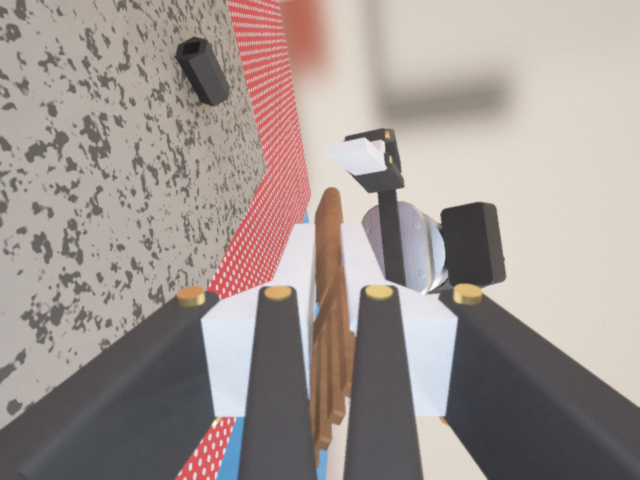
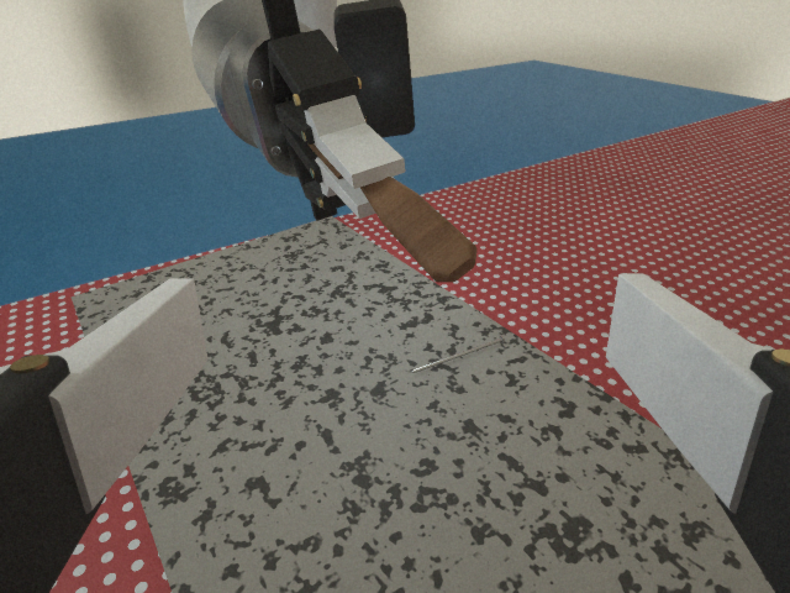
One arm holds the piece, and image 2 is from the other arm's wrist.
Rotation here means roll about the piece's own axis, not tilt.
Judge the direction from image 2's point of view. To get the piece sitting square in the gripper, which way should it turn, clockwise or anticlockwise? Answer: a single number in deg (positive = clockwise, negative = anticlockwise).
22

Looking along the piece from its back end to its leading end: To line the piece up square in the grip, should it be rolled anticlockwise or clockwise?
Anticlockwise

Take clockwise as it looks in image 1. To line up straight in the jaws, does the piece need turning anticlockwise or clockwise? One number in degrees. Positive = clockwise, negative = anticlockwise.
-22

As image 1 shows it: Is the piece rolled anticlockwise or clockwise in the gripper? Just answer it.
Clockwise
